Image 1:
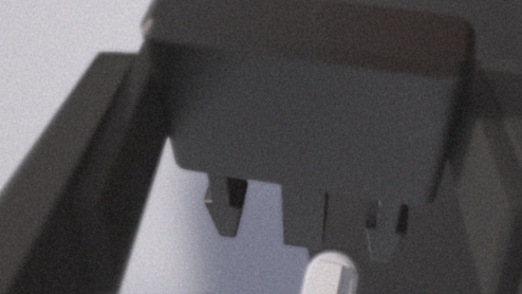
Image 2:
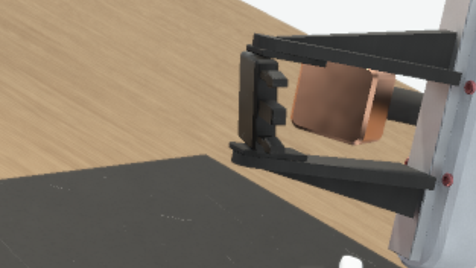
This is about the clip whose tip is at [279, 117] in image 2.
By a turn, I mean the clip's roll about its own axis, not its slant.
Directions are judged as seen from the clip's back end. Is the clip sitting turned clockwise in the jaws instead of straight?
Yes
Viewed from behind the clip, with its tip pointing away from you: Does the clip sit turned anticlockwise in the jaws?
No
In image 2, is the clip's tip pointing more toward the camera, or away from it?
Toward
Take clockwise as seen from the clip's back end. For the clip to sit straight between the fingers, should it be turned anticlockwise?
Yes
